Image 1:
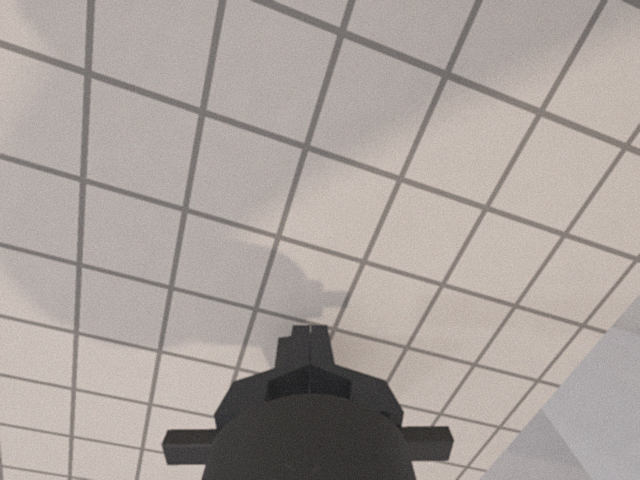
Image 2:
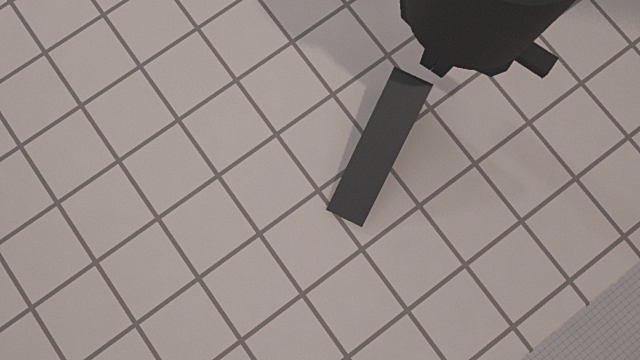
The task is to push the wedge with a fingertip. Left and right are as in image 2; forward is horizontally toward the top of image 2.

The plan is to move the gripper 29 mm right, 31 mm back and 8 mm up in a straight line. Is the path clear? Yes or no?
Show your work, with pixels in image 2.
Path of the gripper's tip: (438, 59) to (496, 105)
Height above the table: 27 mm to 35 mm
Nothing is in the way.
Answer: Yes
